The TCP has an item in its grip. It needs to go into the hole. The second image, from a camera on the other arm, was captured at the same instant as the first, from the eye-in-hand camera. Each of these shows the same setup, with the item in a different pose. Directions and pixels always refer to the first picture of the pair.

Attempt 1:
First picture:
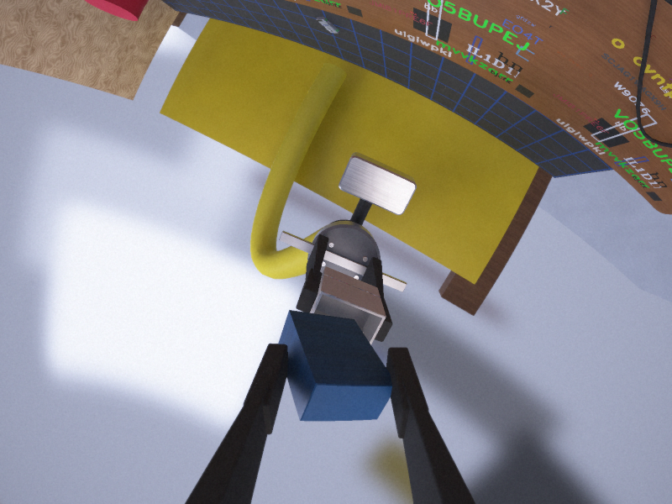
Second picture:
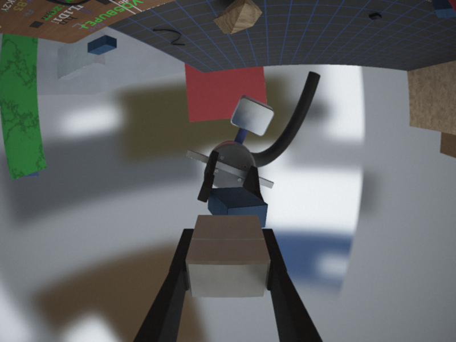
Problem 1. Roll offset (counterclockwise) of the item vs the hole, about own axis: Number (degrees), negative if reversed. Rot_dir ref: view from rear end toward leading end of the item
4.4

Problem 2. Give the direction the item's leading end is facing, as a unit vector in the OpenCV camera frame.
[-0.30, -0.37, 0.88]

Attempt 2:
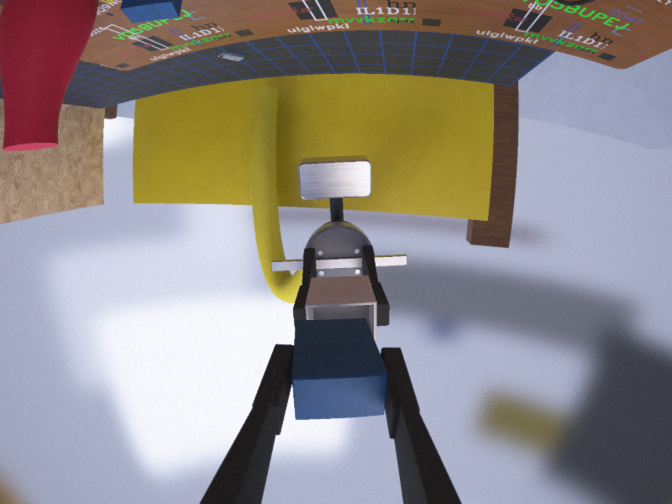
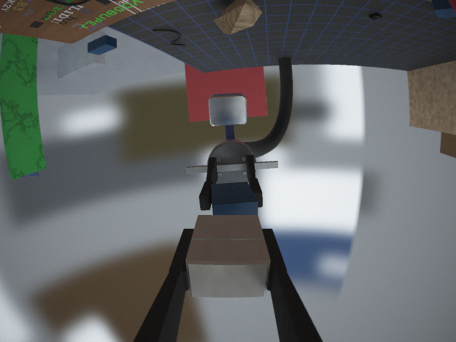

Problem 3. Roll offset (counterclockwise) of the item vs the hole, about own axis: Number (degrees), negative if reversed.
-2.7

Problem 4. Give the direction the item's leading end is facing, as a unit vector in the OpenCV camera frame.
[-0.09, -0.23, 0.97]

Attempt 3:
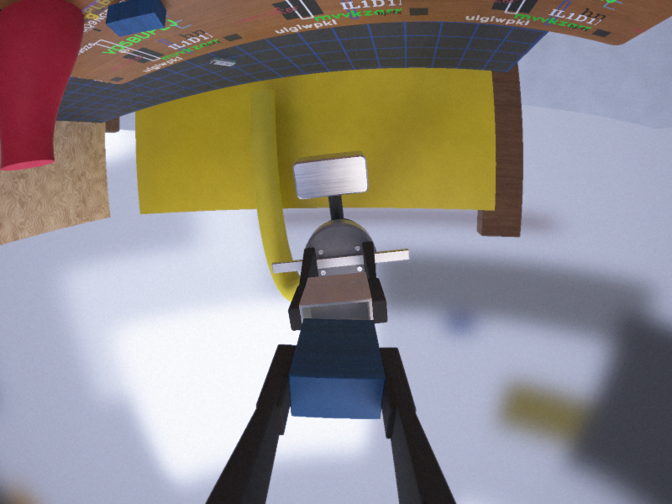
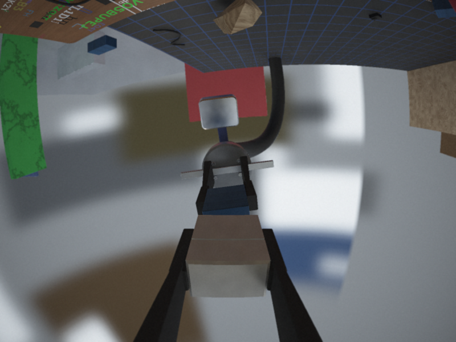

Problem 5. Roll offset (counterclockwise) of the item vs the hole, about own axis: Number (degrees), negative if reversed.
-7.7

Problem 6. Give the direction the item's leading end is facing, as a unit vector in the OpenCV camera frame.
[0.02, -0.23, 0.97]

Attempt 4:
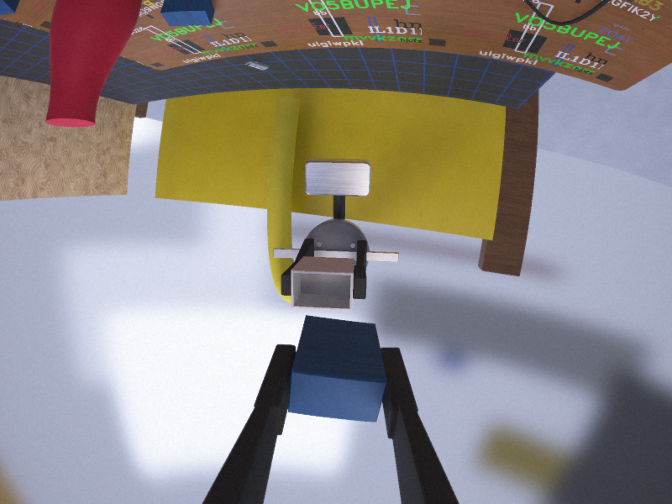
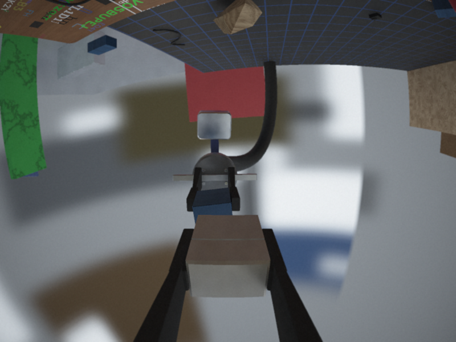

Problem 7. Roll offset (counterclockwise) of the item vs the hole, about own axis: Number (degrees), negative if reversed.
-6.2

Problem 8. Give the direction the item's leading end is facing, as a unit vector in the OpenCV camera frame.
[0.02, -0.23, 0.97]

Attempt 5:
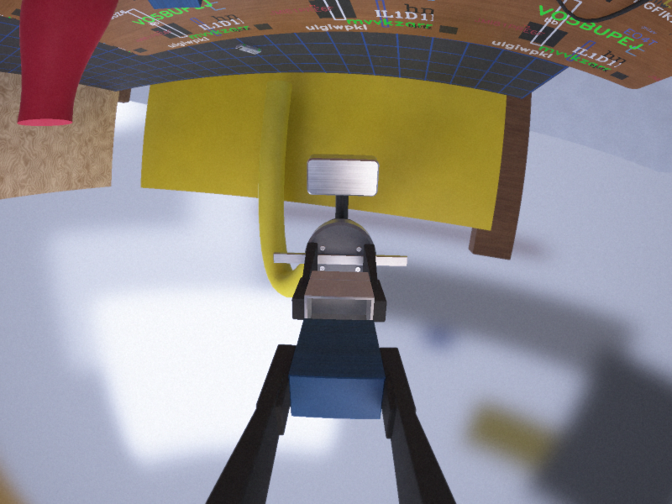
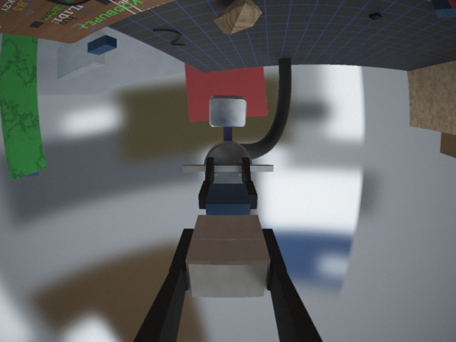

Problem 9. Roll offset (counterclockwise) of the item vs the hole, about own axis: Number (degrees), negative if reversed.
0.0

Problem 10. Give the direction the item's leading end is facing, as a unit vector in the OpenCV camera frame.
[0.02, -0.23, 0.97]
